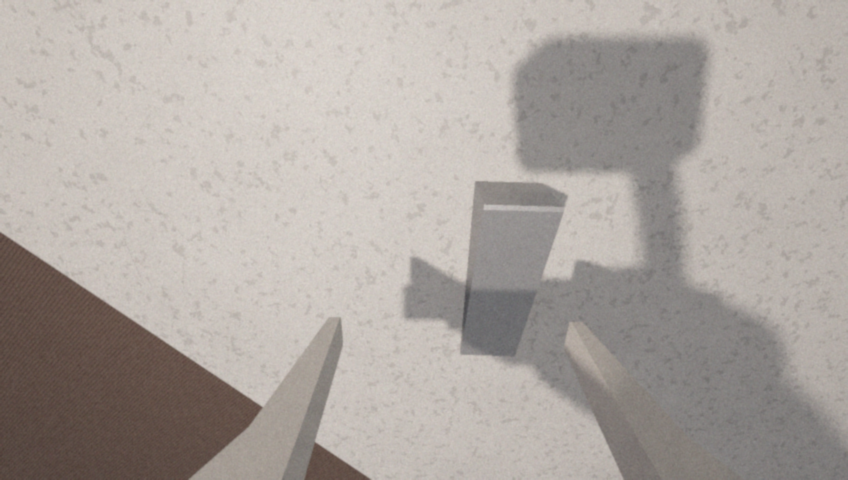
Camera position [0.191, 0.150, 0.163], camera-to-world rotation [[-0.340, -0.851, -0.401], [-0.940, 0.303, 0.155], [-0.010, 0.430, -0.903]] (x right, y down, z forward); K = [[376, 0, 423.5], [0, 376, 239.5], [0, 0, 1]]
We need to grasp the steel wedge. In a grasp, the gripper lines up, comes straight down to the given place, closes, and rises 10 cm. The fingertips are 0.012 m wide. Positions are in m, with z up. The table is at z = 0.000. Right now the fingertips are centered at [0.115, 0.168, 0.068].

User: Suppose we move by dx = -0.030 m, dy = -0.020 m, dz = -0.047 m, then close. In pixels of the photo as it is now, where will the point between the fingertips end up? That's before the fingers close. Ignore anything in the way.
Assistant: [510, 303]

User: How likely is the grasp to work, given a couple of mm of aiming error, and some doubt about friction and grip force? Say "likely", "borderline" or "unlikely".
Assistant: unlikely
